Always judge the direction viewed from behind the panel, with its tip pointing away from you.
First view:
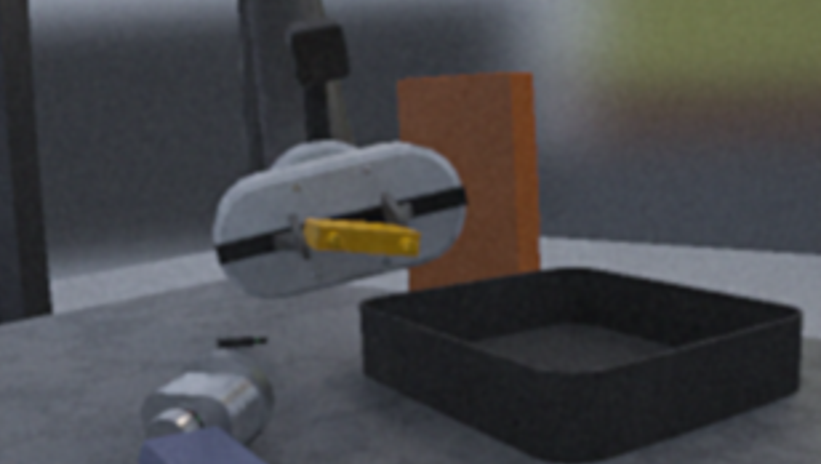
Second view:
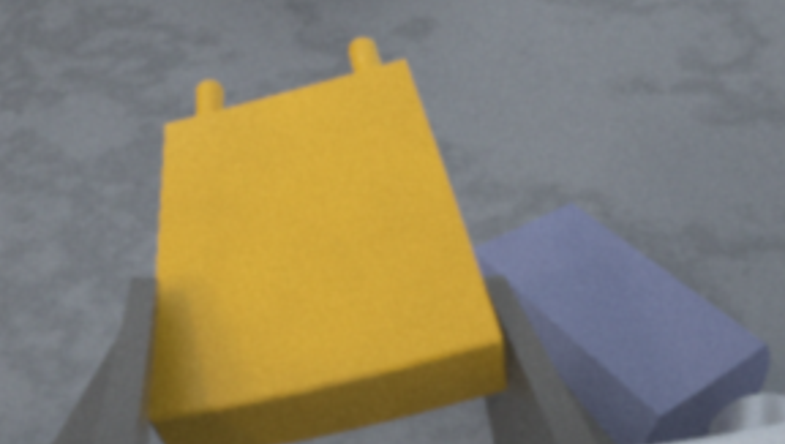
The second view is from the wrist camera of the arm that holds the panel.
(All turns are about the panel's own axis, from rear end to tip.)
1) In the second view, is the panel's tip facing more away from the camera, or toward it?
away
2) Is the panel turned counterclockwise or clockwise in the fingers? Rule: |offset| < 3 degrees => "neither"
counterclockwise
